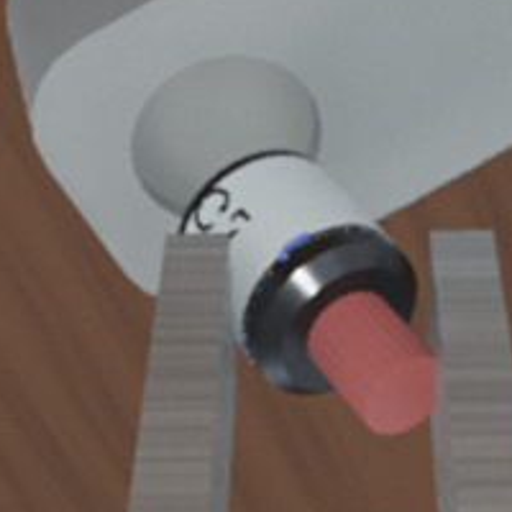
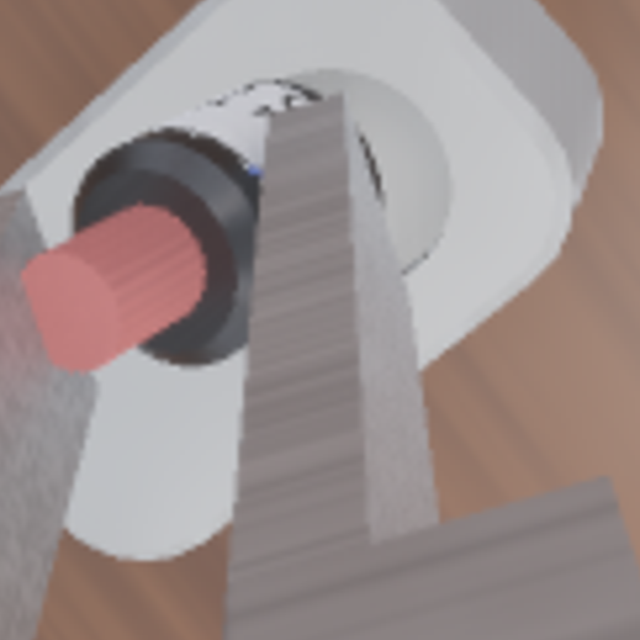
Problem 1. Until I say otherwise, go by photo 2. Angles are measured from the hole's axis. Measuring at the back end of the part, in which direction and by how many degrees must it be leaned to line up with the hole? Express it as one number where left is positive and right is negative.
-16.0°

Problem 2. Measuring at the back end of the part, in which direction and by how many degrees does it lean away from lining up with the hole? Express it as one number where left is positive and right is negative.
+16.0°

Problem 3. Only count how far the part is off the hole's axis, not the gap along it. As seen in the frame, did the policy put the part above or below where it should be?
Above

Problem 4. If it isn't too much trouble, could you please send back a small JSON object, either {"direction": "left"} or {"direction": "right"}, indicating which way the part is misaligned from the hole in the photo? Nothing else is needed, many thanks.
{"direction": "left"}

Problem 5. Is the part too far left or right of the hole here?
left
